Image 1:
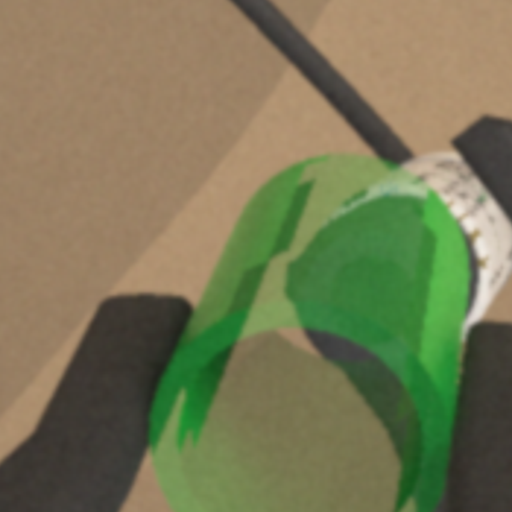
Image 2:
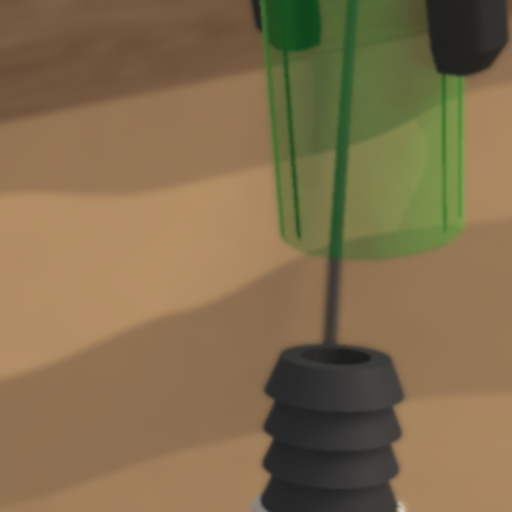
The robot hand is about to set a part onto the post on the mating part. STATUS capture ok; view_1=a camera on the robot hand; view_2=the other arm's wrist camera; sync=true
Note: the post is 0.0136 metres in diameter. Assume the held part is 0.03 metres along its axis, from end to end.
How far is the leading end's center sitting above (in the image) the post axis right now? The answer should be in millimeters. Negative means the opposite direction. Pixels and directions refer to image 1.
+3.9
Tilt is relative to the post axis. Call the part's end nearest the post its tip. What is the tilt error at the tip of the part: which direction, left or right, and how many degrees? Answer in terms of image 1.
Left, 4°
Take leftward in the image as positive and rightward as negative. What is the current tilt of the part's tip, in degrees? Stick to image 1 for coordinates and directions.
4°
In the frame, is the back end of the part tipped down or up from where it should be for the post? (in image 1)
down
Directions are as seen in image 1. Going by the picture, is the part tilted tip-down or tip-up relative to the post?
tip-up
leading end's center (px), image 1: (348, 268)
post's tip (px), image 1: (372, 299)
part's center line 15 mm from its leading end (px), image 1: (326, 346)
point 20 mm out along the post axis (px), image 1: (327, 341)
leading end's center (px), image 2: (371, 229)
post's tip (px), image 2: (336, 356)
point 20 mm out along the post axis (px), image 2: (346, 136)
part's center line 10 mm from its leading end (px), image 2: (366, 120)
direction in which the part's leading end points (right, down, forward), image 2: [0.04, 0.85, 0.52]
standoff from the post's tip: 11.6 mm
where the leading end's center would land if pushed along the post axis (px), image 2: (364, 351)
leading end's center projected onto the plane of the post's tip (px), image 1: (372, 249)
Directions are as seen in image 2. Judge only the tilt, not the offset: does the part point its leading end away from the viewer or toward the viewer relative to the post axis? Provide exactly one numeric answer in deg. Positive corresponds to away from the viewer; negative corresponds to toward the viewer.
+11
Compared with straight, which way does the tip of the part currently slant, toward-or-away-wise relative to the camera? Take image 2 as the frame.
Away from the camera
